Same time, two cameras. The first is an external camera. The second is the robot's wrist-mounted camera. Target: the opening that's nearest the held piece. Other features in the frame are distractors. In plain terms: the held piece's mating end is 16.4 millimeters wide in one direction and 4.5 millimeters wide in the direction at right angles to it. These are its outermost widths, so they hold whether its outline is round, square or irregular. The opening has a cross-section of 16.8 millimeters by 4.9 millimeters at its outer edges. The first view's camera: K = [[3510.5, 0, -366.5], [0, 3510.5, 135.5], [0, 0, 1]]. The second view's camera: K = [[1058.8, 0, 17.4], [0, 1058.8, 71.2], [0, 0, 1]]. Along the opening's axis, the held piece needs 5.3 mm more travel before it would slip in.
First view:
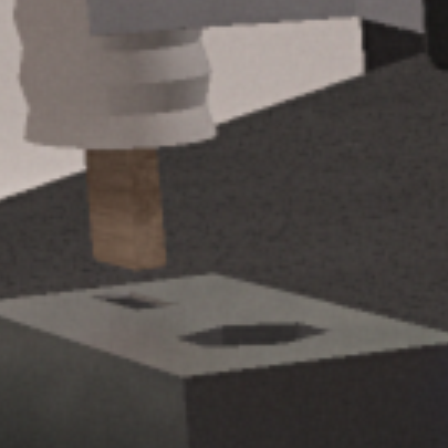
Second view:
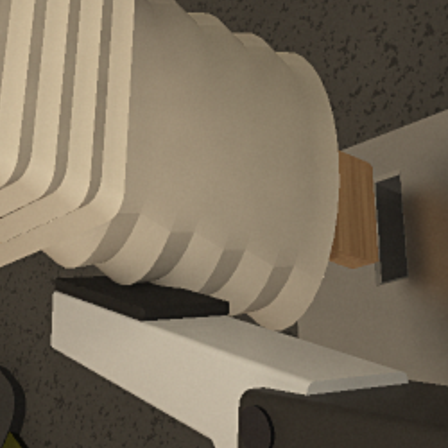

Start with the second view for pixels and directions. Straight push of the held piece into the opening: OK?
Yes. It's lined up and straight, so slide it straight in.

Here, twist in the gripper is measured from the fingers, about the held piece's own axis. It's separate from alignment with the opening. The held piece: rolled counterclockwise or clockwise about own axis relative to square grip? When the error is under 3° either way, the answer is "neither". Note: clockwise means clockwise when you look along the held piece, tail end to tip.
counterclockwise

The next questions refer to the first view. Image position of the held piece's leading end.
(129, 263)

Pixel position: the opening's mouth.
(133, 300)

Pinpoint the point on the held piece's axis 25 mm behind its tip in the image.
(114, 87)

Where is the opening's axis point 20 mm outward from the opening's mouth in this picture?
(122, 159)

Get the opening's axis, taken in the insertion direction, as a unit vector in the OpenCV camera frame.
[0.09, 0.99, 0.08]

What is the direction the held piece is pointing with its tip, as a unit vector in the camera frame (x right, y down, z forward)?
[0.10, 0.99, 0.09]

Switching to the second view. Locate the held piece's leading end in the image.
(364, 216)

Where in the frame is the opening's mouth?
(388, 226)

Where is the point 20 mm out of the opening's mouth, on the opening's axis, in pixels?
(296, 190)

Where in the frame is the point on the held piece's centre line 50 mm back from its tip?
(105, 116)

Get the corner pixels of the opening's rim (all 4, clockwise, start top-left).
(372, 181), (396, 173), (405, 274), (378, 281)

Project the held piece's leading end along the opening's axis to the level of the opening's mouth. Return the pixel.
(387, 226)

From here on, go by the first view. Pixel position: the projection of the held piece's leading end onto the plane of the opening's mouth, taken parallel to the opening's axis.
(132, 300)
